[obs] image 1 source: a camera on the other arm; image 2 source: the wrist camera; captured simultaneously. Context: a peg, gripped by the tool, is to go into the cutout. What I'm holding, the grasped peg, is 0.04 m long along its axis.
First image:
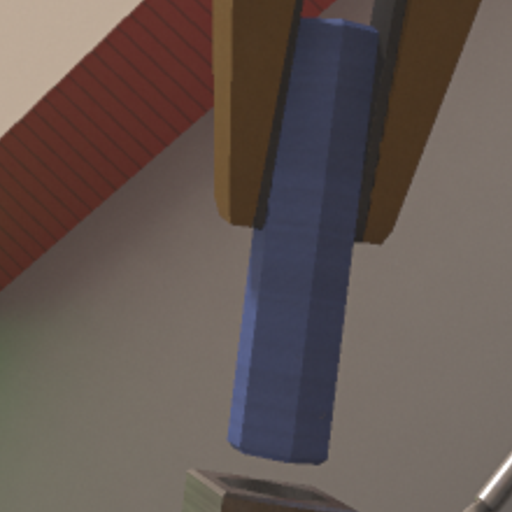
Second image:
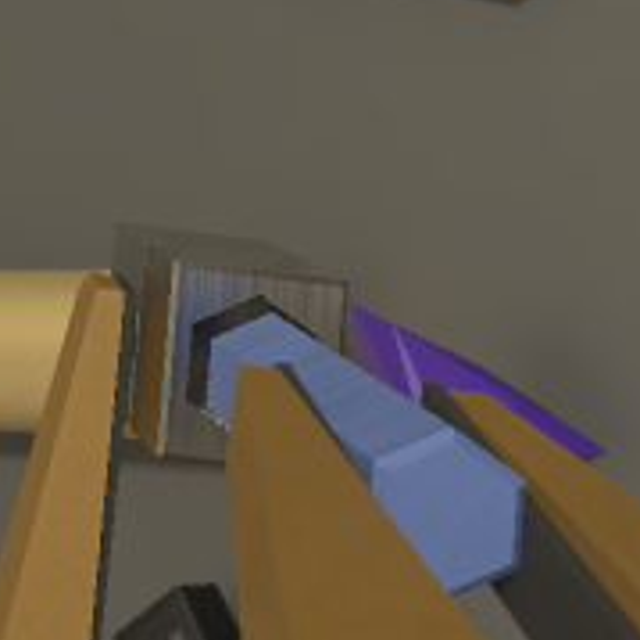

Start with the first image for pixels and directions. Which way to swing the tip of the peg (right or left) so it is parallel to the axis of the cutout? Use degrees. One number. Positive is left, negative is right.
0.0
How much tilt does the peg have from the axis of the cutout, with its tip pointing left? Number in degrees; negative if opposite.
0.0
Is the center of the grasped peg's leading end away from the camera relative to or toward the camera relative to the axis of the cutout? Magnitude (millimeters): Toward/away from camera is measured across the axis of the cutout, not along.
0.0 mm
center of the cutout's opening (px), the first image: (271, 488)
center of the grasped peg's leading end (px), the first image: (275, 456)
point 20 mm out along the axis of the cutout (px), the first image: (297, 273)
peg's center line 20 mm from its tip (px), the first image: (301, 241)
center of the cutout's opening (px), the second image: (254, 370)
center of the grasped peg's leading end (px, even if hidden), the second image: (264, 377)
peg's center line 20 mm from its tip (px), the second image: (343, 437)
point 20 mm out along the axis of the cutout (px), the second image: (330, 427)
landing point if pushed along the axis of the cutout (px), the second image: (254, 370)
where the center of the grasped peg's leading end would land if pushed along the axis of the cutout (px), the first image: (271, 488)
